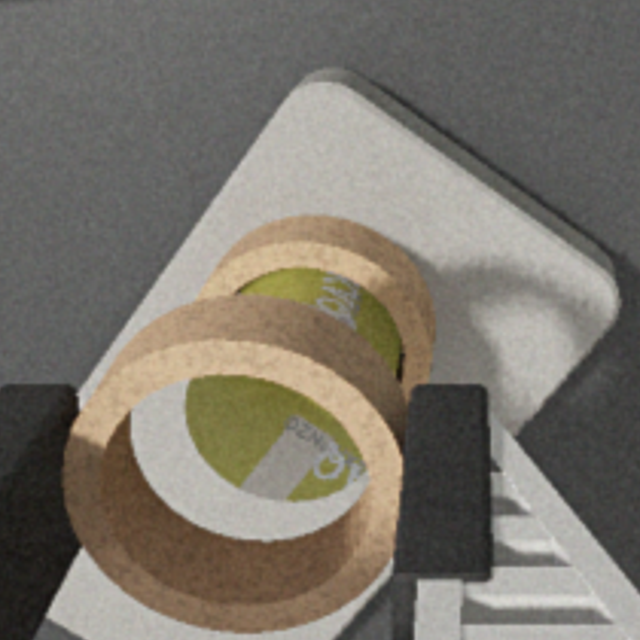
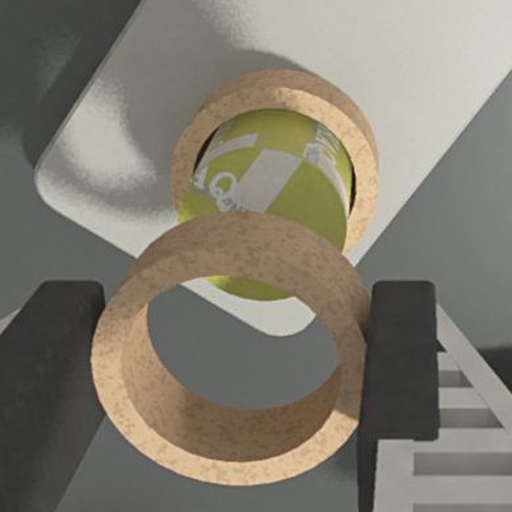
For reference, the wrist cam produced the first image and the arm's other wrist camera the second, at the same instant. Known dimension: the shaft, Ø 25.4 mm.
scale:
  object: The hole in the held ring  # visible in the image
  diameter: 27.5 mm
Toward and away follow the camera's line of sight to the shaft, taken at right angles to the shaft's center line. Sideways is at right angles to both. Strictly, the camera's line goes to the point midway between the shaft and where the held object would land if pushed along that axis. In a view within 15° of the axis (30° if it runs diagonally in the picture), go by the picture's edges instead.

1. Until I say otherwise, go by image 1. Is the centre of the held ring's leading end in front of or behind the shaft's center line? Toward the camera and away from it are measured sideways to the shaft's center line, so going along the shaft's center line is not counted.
in front

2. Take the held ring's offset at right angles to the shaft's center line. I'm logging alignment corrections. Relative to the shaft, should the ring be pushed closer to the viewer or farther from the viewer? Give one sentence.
It should be pushed farther from the viewer.

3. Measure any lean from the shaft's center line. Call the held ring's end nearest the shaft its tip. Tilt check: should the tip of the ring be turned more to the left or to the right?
right

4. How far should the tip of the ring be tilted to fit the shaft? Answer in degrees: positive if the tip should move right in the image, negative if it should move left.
+2°
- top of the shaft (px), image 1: (284,417)
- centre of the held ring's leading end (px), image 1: (255,436)
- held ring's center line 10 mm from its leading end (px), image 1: (237,490)
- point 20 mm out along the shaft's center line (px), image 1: (247,515)
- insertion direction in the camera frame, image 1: [0.04, -0.33, 0.94]
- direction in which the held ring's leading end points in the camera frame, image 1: [0.00, -0.33, 0.94]
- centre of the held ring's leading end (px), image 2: (247,325)
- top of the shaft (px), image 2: (262,227)
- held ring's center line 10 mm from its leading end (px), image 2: (232,369)
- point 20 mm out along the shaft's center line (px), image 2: (242,296)
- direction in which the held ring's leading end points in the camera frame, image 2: [0.00, -0.33, 0.94]
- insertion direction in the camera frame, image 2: [-0.04, -0.33, 0.94]
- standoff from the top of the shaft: 15.6 mm
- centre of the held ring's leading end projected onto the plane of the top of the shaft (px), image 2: (262,269)
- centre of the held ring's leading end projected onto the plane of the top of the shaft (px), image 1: (284,366)
